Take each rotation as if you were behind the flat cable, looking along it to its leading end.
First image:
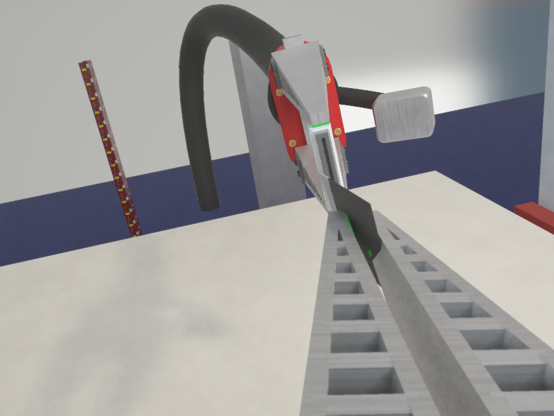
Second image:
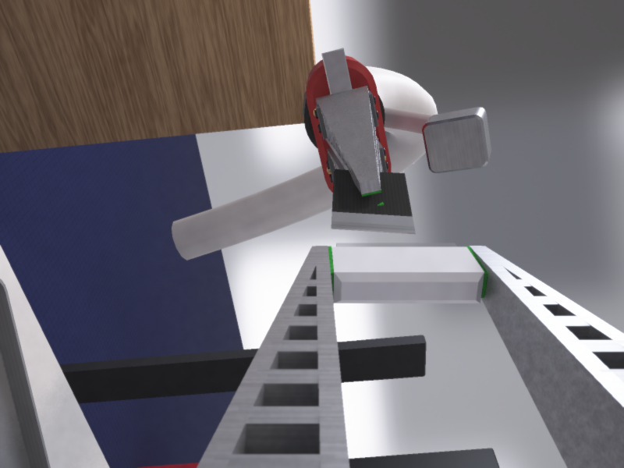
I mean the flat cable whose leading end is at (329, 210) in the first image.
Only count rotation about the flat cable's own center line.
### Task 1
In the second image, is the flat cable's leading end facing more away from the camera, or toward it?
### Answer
Toward
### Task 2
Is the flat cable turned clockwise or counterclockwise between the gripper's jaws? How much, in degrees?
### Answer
Counterclockwise, 16.6°
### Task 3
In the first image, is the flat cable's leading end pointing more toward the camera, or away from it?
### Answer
Away
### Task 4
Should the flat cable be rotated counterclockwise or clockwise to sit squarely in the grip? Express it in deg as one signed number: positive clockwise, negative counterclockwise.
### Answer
16.6
